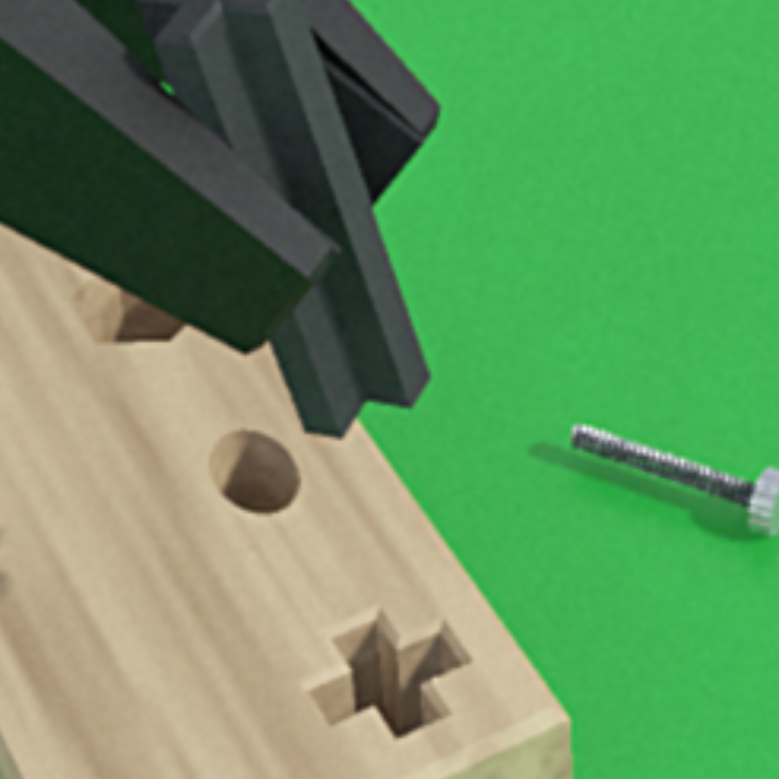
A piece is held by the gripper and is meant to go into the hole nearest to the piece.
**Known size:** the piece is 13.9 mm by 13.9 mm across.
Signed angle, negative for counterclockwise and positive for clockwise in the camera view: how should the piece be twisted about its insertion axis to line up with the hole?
35.5°
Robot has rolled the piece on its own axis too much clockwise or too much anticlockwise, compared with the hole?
anticlockwise
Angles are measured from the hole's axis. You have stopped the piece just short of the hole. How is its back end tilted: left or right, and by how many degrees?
Left, 11.5°
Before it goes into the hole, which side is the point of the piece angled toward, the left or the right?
It's angled toward the right.
